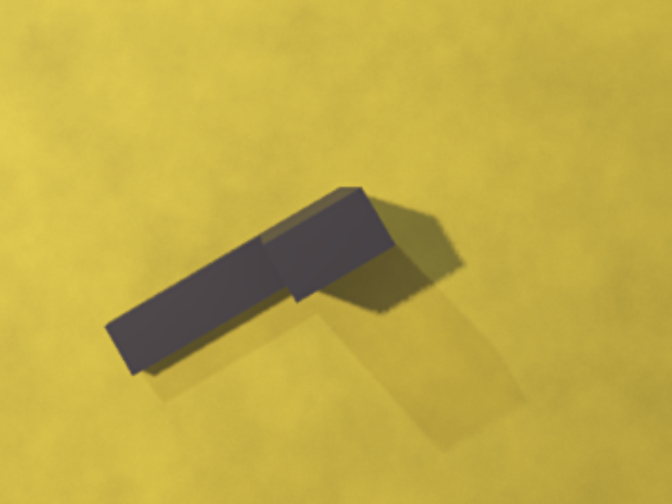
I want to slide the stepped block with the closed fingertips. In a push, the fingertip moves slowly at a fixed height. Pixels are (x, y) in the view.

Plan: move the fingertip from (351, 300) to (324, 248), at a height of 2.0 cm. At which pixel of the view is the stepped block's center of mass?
(285, 257)

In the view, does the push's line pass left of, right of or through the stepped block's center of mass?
Right of it

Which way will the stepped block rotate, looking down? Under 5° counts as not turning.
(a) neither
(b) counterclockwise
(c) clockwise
b
